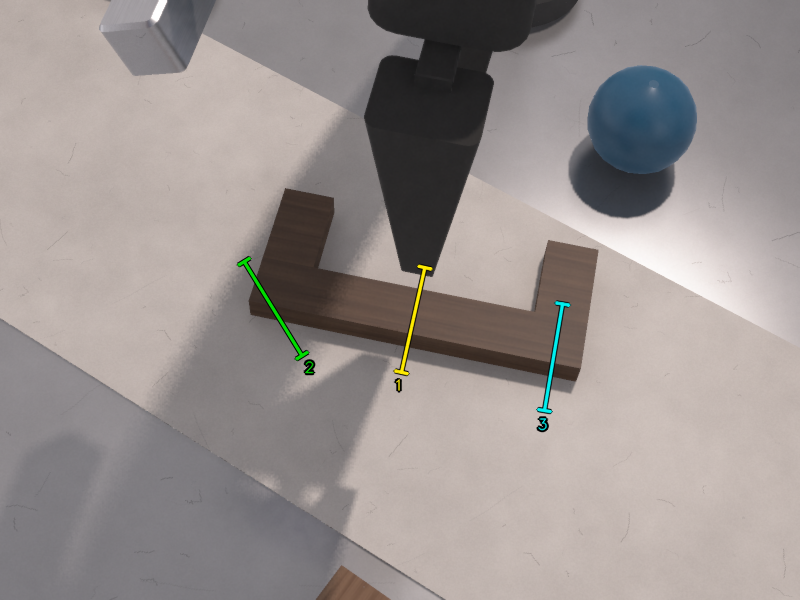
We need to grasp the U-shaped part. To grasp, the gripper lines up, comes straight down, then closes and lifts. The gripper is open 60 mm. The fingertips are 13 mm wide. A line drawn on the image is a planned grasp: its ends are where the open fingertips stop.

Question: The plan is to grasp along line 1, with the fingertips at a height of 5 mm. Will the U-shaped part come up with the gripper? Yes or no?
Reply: Yes

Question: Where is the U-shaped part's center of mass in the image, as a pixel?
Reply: (422, 298)
